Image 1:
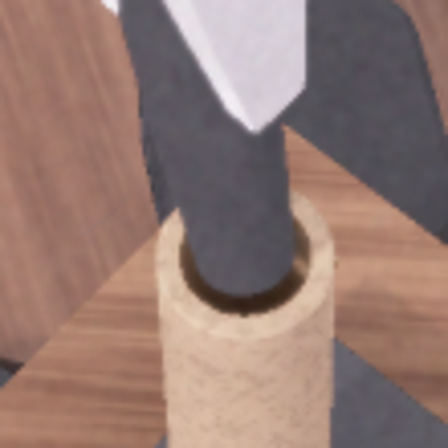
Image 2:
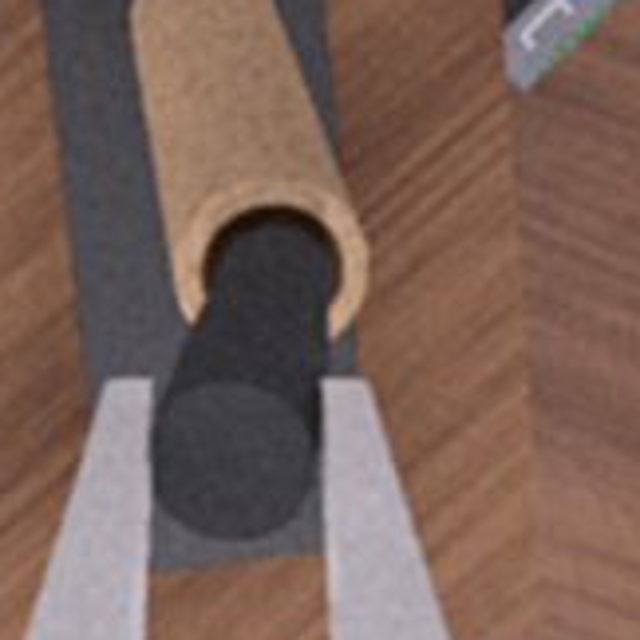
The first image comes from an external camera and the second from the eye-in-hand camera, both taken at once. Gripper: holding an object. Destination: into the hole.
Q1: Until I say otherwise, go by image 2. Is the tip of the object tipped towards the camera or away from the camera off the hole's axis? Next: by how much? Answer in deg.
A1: away, 4°
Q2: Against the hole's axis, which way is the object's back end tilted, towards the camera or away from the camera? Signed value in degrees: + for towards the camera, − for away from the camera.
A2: 4
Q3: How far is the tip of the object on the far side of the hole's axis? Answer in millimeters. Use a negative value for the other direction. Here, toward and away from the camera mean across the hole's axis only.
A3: 0.2
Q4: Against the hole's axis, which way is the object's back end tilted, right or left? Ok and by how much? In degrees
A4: left, 11°
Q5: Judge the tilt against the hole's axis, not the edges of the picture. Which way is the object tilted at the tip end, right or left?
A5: Right
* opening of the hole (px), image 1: (245, 255)
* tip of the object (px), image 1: (246, 253)
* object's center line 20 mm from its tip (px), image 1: (214, 114)
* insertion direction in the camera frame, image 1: [0.00, 0.56, 0.83]
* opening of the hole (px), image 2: (272, 271)
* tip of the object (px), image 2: (276, 277)
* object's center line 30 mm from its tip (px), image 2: (237, 433)
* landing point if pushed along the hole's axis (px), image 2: (275, 272)
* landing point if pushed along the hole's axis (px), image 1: (246, 258)
